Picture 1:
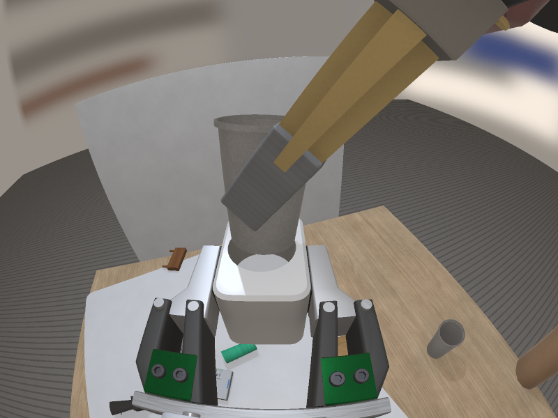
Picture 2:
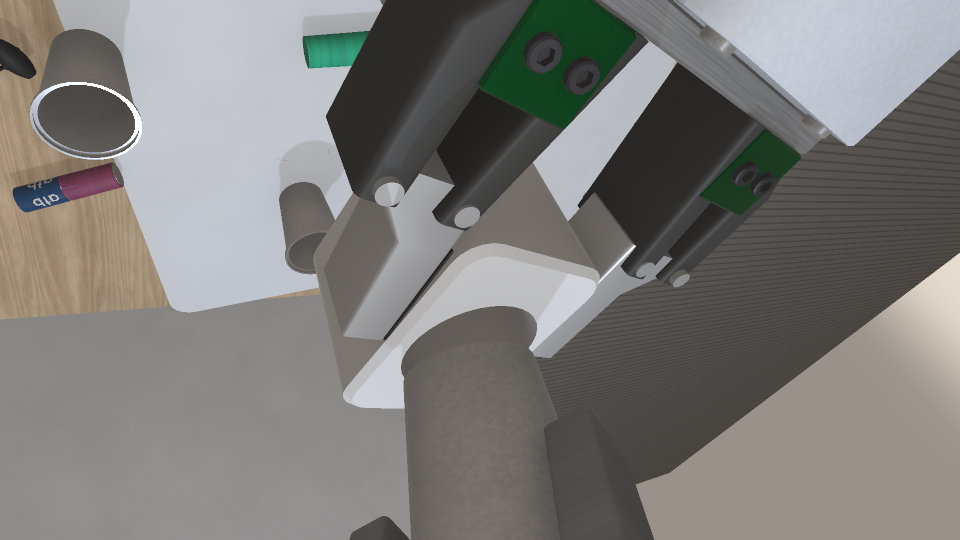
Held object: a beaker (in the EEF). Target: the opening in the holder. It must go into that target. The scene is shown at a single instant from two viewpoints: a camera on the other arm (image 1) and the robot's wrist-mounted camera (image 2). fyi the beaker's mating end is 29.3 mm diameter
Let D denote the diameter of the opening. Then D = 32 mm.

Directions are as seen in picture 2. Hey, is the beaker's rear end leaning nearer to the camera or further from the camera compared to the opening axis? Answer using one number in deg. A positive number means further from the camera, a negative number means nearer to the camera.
3
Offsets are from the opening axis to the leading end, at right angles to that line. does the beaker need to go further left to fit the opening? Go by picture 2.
no
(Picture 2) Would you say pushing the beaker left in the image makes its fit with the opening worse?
Yes
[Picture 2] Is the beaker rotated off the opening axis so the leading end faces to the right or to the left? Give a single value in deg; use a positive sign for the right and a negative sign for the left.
8
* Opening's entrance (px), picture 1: (261, 246)
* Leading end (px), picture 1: (263, 235)
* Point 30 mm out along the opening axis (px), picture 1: (258, 190)
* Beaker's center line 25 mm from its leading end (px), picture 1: (264, 184)
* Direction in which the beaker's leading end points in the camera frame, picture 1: [-0.05, 0.89, 0.45]
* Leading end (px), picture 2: (470, 373)
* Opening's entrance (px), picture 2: (470, 350)
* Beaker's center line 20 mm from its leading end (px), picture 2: (488, 464)
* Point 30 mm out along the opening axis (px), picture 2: (520, 479)
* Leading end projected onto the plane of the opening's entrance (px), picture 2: (463, 355)
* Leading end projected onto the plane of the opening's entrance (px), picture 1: (263, 243)
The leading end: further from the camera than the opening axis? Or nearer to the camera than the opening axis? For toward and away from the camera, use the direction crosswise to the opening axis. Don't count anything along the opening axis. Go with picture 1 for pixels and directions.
Further
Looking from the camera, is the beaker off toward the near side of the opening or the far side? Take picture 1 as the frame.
Far side
